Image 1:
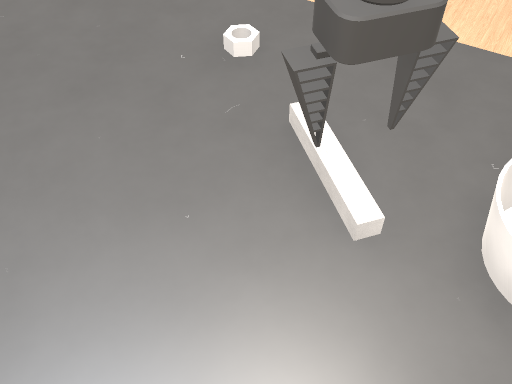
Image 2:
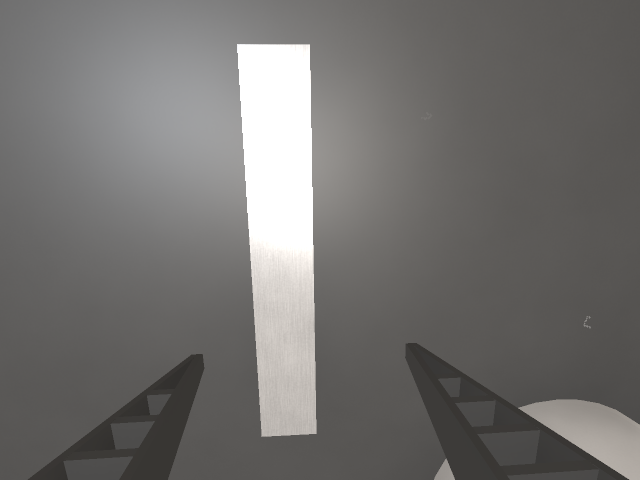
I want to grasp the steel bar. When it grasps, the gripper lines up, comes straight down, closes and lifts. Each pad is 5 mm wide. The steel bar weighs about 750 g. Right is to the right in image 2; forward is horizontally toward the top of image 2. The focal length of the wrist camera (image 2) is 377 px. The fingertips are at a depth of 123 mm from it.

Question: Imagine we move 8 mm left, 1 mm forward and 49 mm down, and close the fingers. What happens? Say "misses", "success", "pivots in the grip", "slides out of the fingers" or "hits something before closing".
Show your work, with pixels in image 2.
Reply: Open fingertips: [211, 296] and [358, 290]
Their height above the table: 11 mm
Way in: clear.
The fingers overlap it by 12 mm from their tips.
Width at the pads: 24 mm
Once gripped, the pads press on it head-on.
Weight: about 750 g
Center of mass: [283, 258], 17 mm horizontally from the middle of where it's gripped
The pads can hold that.
Answer: success
